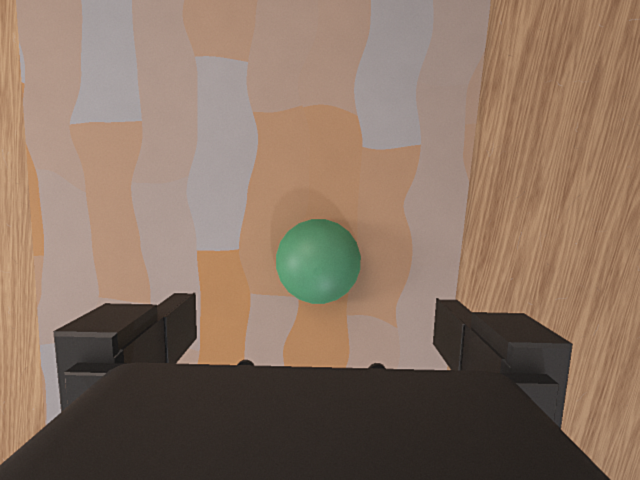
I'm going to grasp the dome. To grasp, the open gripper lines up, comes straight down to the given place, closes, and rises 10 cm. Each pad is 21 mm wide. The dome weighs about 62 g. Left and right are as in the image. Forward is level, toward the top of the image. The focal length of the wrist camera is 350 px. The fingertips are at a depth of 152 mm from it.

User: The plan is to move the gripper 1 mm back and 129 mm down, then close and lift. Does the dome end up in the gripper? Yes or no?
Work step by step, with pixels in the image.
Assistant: Open fingertips: [253, 257] and [383, 260]
Their height above the table: 24 mm
Way in: clear.
The fingers overlap it by 13 mm from their tips.
They meet a corner or a slope.
That's too steep for friction to hold.
Answer: No

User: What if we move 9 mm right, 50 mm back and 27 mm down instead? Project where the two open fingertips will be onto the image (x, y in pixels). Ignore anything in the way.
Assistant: [236, 387] and [430, 392]

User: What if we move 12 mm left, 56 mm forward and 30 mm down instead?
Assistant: [187, 184] and [395, 189]
